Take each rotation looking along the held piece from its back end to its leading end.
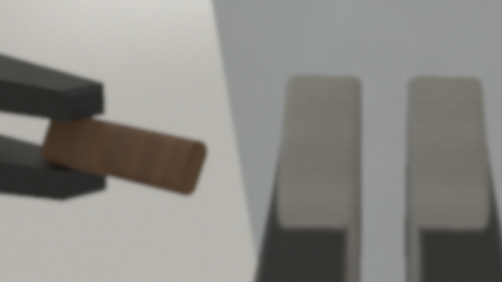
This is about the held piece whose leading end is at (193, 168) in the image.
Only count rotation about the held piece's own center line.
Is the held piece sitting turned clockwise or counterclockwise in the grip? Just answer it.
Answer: Counterclockwise
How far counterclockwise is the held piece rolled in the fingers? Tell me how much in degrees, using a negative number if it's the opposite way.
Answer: 25.4
